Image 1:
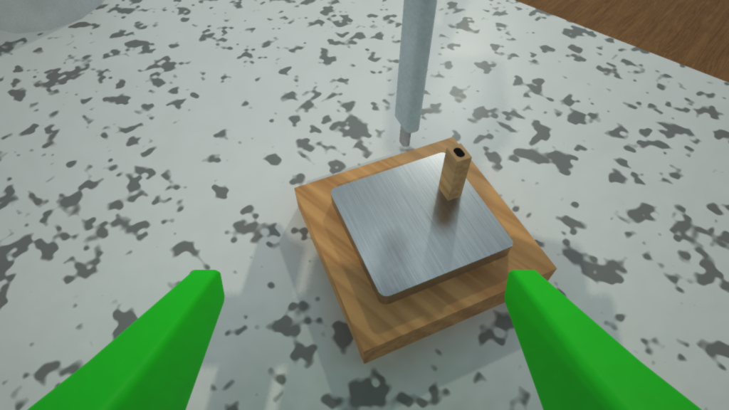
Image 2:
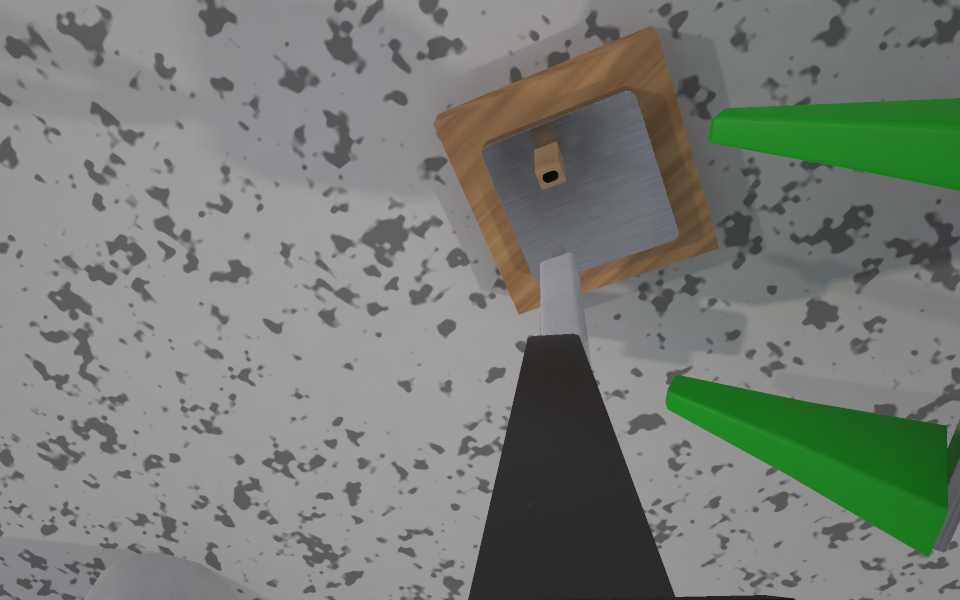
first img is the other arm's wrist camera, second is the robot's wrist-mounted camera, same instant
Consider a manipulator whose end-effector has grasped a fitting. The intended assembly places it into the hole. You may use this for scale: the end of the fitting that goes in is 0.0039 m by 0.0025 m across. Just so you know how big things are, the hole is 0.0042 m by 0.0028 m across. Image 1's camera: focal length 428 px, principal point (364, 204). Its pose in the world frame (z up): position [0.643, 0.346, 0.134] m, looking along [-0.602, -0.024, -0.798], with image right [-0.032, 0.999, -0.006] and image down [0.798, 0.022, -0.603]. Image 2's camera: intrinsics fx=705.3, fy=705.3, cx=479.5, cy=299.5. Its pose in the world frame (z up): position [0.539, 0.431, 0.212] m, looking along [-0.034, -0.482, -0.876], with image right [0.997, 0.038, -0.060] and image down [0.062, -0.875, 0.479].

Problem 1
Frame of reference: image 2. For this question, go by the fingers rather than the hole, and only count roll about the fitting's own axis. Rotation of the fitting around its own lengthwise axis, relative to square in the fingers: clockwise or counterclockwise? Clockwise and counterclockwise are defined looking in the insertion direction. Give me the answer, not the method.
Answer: Counterclockwise
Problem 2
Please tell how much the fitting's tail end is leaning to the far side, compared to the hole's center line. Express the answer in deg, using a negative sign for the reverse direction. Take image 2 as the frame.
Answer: -1
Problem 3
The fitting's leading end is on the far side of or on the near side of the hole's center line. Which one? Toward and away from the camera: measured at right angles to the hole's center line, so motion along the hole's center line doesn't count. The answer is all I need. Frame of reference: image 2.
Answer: Far side
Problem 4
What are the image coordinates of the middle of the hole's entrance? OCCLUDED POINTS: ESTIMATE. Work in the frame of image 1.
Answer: (459, 152)
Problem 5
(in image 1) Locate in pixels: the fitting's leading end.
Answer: (404, 142)
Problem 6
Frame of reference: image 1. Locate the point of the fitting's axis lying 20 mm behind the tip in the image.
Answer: (410, 86)
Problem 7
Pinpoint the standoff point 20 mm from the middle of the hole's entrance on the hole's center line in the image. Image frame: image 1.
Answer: (471, 101)
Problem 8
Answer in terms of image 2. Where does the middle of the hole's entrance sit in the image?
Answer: (550, 176)
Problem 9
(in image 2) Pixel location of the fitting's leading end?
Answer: (557, 250)
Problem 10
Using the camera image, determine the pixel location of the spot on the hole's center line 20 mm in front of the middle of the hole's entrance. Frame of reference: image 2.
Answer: (552, 204)
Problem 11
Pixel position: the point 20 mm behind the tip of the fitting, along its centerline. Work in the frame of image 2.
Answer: (560, 285)
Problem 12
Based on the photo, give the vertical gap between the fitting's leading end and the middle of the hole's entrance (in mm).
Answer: 7 mm
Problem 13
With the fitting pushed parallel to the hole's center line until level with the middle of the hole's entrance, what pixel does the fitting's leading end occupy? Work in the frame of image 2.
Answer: (556, 240)
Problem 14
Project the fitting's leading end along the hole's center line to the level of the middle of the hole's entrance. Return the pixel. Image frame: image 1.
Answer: (402, 158)
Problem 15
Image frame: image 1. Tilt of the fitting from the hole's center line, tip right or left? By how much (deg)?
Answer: Left, 1°
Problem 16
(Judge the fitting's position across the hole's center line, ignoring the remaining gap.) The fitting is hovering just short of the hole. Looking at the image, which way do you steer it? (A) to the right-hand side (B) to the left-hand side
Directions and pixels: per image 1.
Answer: A
